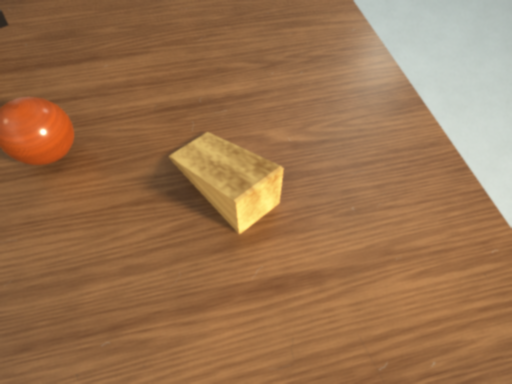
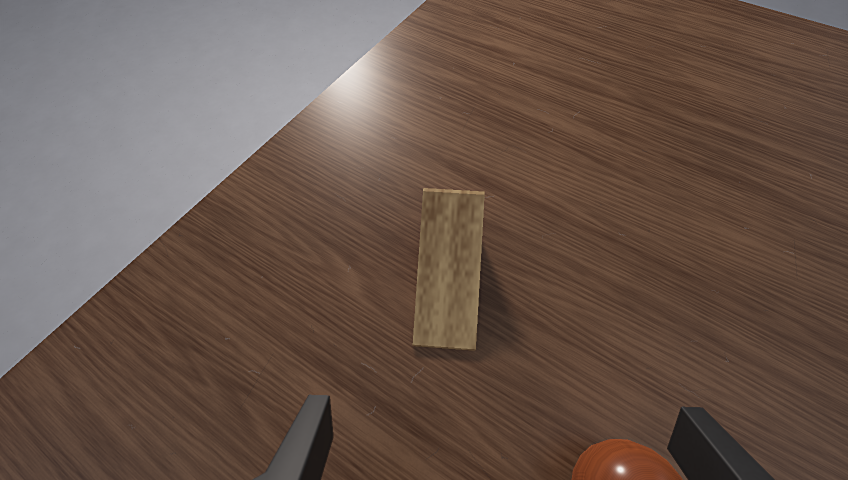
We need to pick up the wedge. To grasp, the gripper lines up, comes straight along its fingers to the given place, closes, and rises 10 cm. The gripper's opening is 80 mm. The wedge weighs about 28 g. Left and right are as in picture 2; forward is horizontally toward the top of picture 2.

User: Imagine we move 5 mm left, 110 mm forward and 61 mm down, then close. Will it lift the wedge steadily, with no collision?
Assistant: Yes

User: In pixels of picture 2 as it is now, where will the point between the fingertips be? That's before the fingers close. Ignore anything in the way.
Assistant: [448, 195]

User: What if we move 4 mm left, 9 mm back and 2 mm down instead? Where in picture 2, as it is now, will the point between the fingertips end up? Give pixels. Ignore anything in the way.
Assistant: [487, 469]

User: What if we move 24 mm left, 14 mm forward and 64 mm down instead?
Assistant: [410, 394]

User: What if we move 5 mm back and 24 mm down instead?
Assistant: [488, 448]

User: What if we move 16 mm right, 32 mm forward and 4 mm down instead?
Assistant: [541, 298]

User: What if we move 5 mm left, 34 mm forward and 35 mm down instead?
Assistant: [461, 323]

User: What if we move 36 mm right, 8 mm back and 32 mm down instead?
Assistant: [604, 459]

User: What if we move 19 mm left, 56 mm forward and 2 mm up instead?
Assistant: [421, 216]
